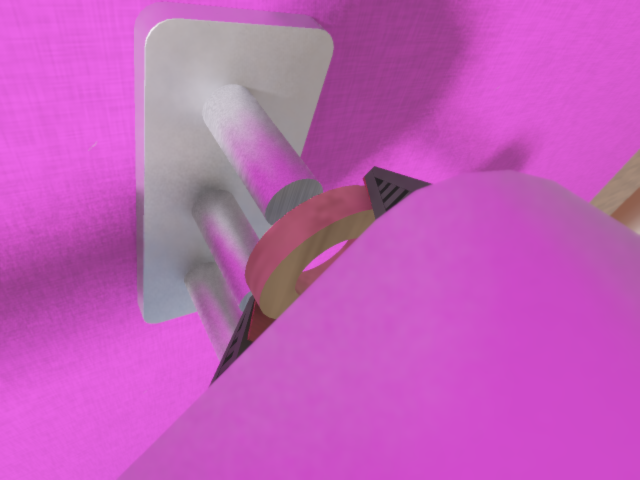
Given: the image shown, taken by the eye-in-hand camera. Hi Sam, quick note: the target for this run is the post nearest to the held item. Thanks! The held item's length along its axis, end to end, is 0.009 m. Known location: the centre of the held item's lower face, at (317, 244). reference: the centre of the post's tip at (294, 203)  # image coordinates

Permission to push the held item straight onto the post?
Yes. It's lined up and straight, so push it straight on.
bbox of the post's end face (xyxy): [265, 178, 322, 227]
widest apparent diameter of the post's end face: 65 px
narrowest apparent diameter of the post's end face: 38 px
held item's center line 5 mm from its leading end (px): (326, 257)
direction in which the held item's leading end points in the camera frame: [-0.51, -0.72, 0.47]
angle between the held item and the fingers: 41 deg
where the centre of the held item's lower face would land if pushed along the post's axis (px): (291, 206)
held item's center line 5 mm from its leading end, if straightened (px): (326, 257)
